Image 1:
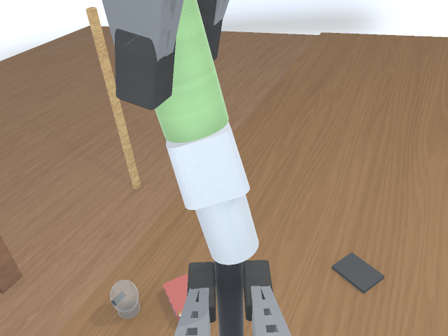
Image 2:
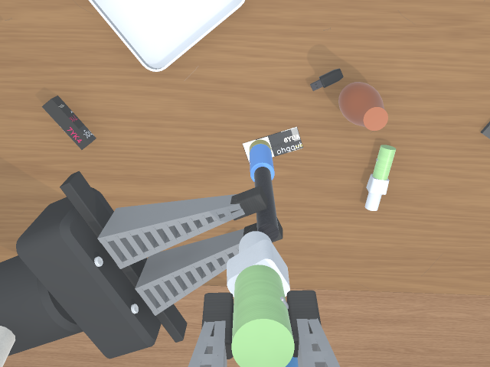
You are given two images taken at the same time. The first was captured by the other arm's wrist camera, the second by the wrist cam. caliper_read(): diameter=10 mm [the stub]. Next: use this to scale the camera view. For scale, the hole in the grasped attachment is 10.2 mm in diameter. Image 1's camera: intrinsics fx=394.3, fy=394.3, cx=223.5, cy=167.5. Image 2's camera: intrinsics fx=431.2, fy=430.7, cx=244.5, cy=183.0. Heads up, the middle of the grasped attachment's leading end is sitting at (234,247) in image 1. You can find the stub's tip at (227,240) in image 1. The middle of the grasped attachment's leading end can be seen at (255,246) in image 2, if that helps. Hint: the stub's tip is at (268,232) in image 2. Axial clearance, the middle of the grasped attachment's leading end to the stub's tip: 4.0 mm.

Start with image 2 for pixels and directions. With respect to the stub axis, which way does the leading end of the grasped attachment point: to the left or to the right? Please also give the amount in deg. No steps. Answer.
1° left
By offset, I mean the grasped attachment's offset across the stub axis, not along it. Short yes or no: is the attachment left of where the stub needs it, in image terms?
Yes
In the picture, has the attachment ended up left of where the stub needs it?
Yes
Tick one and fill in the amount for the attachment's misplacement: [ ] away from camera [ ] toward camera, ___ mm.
Away from camera, 4.6 mm
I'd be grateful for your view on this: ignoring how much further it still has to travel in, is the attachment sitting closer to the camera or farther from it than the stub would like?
farther
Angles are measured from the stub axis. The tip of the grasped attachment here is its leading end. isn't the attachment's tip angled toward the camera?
no
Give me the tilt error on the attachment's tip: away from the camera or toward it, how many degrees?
Away from the camera, 14°
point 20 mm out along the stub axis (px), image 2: (270,258)
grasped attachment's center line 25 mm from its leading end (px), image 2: (257,268)
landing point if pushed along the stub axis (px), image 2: (255,242)
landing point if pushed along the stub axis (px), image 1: (235,257)
